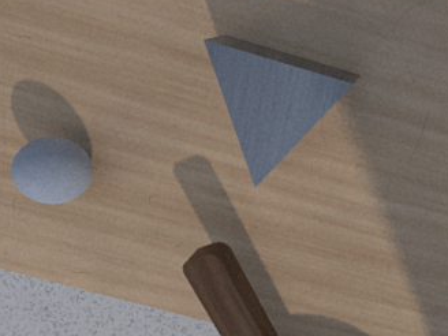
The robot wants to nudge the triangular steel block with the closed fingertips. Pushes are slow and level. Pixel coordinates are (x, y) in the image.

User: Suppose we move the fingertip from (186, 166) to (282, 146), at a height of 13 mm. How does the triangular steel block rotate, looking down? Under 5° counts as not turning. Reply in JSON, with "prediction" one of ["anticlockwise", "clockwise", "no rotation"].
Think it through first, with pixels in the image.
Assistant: In the image, it goes mostly right.
The center of mass is at (278, 100).
The push's line passes below the center of mass.
Pushing right, below the center of mass, turns it counterclockwise.
Answer: {"prediction": "anticlockwise"}
